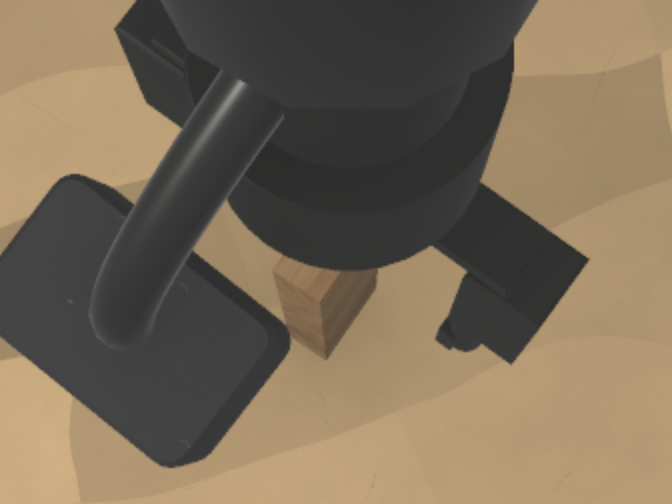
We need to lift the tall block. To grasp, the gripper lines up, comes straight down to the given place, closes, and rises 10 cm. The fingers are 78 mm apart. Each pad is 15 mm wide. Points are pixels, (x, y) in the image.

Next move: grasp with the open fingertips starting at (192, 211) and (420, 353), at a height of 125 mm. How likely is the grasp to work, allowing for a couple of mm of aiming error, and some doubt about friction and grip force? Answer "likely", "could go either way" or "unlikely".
could go either way
